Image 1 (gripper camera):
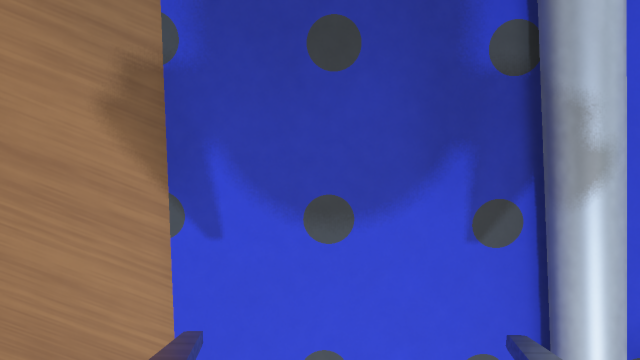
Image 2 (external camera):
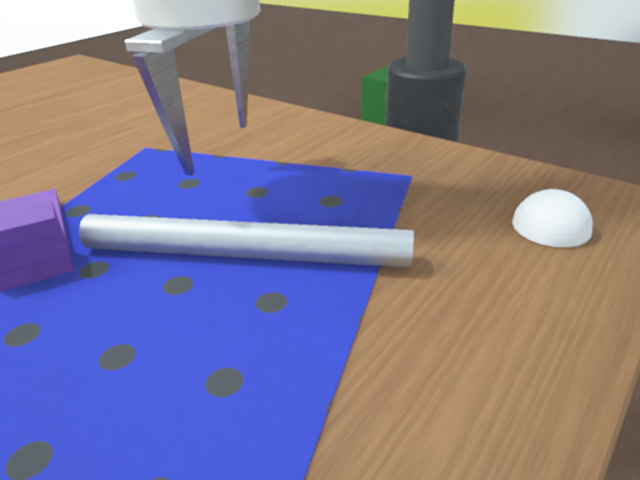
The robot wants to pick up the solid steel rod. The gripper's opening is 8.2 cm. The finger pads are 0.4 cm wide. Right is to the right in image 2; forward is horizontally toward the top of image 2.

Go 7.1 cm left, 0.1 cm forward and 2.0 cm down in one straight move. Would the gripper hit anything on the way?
No
